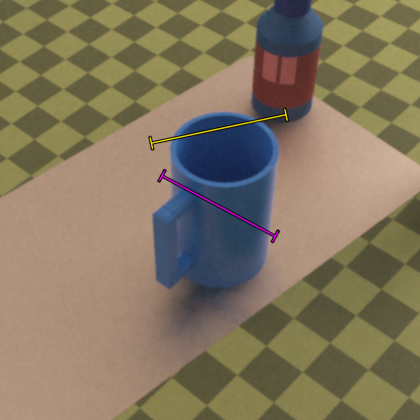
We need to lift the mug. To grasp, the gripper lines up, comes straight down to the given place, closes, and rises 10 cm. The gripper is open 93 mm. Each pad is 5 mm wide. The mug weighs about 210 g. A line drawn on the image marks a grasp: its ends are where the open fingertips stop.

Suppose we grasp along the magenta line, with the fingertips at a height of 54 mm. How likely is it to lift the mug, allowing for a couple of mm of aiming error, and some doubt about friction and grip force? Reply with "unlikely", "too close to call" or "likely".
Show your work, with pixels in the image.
Open fingertips: (161, 175) and (275, 236)
Way in: clear.
The fingers overlap it by 47 mm from their tips.
Width at the pads: 66 mm
Once gripped, the pads press on it about 10° from head-on.
Weight: about 210 g
Center of mass: (215, 213), 1 mm horizontally from the middle of where it's gripped
The pads can hold that.
Answer: likely
